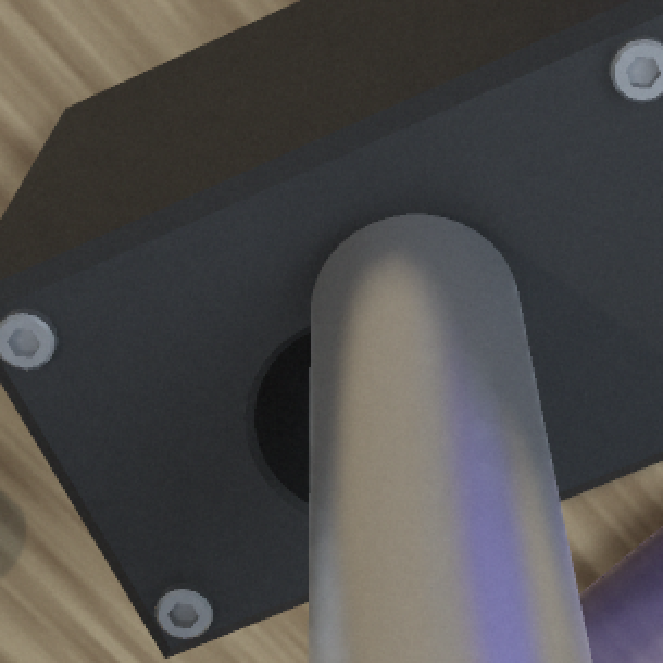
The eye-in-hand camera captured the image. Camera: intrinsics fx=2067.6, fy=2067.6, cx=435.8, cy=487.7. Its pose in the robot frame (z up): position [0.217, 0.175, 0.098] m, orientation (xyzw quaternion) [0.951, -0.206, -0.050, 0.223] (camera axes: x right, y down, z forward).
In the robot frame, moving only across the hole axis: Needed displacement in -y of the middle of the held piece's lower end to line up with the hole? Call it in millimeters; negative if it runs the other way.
9.7

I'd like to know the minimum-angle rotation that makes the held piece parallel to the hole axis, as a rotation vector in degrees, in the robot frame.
[-4, -1, 0]

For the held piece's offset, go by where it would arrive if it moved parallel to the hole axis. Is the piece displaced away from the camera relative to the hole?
No

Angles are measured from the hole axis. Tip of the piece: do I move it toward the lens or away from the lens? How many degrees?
Away from the lens, 3.1°

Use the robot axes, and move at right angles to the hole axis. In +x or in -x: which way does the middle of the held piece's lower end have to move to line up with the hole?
-x

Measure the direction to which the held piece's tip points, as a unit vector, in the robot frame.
[-0.02, 0.07, -1.00]

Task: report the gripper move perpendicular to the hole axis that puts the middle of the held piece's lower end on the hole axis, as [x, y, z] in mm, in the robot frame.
[-10.0, -9.7, 0.0]

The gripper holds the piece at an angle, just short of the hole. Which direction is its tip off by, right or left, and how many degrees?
Left, 3.3 degrees

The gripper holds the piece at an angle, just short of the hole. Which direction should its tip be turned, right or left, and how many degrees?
Right, 3.3 degrees
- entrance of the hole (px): (362, 425)
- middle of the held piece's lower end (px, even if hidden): (414, 302)
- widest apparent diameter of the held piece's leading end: 164 px
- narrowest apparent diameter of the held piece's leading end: 148 px
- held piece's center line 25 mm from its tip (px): (426, 428)
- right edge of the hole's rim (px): (470, 432)
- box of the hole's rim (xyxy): [254, 323, 471, 521]
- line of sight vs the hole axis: 24.8°
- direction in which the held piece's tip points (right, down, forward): [-0.05, -0.50, 0.87]

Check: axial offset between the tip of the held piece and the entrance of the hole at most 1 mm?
yes
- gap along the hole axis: 0.8 mm
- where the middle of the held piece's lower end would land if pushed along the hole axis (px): (414, 299)
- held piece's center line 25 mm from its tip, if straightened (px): (410, 412)
